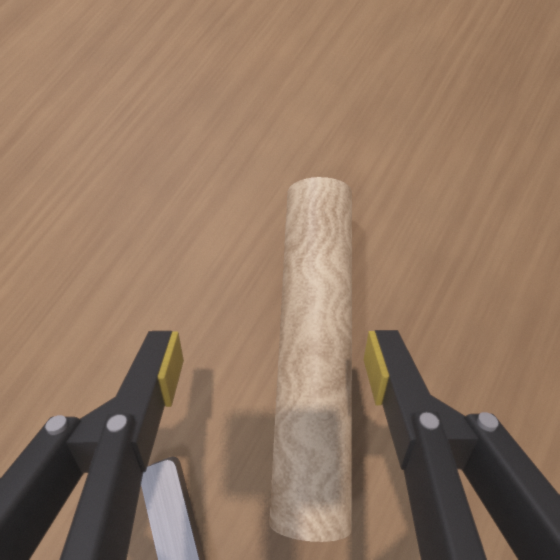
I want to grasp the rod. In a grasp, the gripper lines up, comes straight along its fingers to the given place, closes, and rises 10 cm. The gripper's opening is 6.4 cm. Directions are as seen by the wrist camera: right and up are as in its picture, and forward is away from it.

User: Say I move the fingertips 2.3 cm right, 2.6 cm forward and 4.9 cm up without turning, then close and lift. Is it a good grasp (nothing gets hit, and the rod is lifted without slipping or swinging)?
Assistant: No.

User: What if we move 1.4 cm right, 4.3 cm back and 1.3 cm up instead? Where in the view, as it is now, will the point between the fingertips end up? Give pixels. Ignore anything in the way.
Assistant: [332, 323]

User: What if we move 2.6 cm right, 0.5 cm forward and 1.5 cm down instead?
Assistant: [344, 384]
